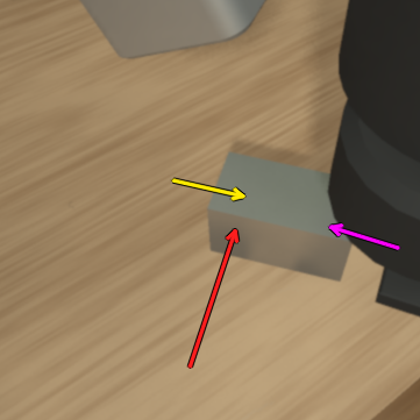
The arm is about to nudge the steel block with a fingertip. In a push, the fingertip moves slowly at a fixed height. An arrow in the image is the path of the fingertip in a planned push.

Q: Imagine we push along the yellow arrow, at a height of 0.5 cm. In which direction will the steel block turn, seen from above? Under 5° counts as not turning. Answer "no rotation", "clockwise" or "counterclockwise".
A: clockwise
